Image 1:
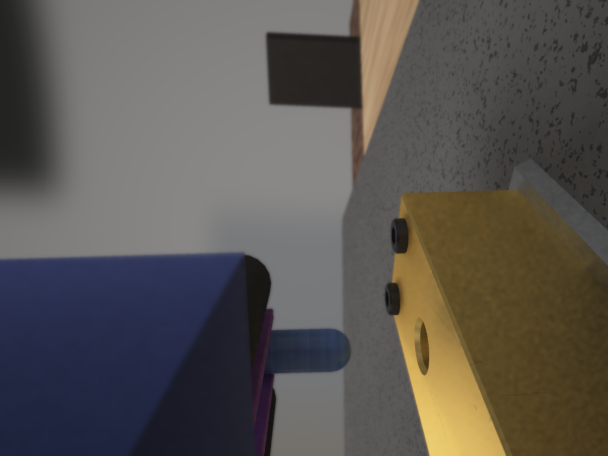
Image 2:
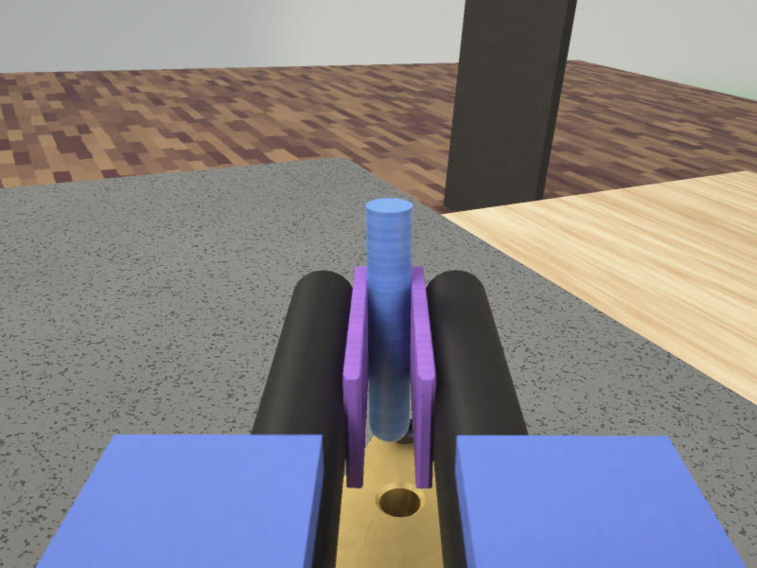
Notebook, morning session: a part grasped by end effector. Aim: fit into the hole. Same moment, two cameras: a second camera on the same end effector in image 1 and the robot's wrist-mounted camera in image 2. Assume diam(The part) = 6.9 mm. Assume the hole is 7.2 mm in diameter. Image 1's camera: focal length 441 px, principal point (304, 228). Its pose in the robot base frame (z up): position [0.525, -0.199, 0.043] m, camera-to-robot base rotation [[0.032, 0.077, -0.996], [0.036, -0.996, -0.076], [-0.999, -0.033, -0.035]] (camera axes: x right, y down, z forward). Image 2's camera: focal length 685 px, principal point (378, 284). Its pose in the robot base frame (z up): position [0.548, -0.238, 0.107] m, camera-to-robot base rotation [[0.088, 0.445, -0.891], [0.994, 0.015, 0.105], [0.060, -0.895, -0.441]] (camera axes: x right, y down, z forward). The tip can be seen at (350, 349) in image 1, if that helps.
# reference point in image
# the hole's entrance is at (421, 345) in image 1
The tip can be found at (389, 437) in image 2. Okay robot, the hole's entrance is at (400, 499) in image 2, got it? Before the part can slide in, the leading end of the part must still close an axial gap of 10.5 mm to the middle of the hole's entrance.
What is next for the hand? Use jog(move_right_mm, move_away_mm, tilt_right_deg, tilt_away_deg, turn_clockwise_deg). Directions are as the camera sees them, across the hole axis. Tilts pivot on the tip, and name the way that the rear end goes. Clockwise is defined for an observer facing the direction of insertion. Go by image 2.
jog(1.9, -3.2, 0, 0, 0)
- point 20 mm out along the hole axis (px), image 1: (291, 349)
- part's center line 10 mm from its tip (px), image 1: (289, 351)
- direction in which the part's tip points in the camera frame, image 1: [1.00, -0.03, -0.01]
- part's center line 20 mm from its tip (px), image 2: (389, 335)
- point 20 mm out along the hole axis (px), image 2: (400, 402)
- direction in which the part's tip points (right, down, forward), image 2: [0.01, 0.91, 0.42]
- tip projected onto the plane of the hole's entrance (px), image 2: (389, 486)
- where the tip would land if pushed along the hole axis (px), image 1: (415, 347)
